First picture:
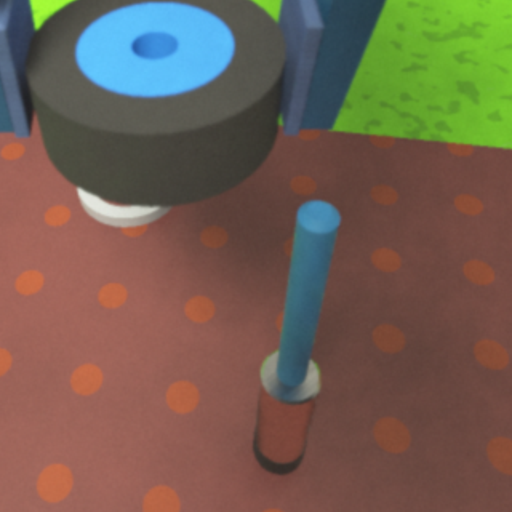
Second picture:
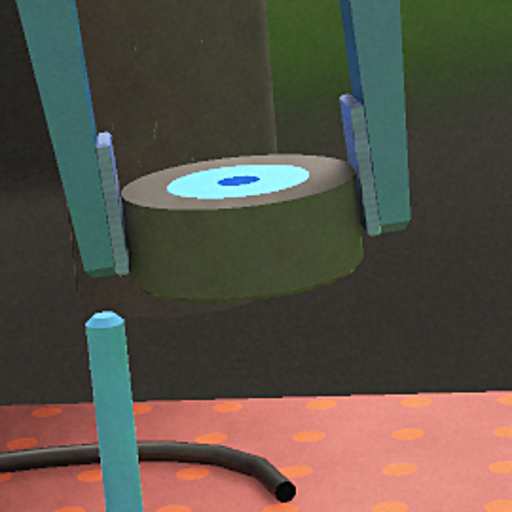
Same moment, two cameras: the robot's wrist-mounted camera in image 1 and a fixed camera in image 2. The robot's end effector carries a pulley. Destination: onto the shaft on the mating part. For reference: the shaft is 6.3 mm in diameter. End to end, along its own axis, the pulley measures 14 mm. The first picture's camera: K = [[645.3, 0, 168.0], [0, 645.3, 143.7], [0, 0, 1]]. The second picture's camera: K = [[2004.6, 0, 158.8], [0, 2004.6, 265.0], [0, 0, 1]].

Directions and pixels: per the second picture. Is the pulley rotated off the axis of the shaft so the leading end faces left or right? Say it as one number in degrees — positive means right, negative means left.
1
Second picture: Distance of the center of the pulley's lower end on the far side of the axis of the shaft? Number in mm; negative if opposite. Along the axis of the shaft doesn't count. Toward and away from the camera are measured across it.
-12.5
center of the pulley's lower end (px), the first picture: (160, 121)
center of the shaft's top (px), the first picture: (319, 211)
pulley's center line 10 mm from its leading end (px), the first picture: (156, 69)
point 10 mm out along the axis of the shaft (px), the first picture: (327, 165)
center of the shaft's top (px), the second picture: (104, 315)
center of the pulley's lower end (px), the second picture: (246, 270)
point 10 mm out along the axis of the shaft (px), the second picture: (97, 255)
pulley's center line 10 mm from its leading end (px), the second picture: (240, 208)
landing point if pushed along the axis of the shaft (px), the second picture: (251, 321)
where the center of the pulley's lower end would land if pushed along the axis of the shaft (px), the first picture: (163, 158)
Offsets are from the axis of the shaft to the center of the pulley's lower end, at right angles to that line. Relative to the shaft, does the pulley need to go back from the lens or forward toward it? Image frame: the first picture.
Forward toward the lens, 9.8 mm.
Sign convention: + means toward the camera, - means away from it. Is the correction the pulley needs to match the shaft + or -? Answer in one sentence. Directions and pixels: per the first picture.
The correction is +.
